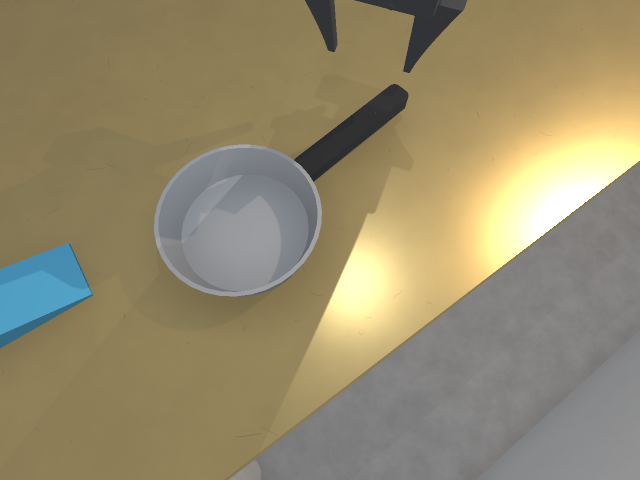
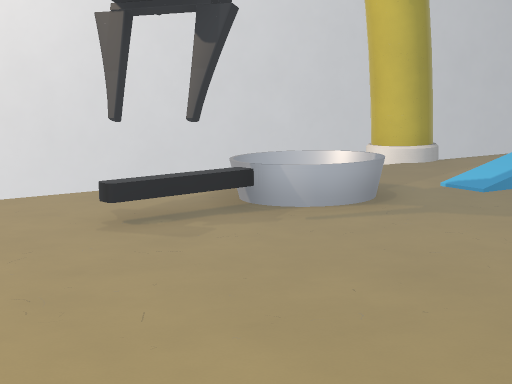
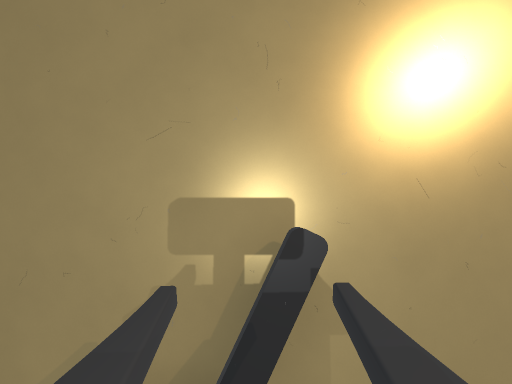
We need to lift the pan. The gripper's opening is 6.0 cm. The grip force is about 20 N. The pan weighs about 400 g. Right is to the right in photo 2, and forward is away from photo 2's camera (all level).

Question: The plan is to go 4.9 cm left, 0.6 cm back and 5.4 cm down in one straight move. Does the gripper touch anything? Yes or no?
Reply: No
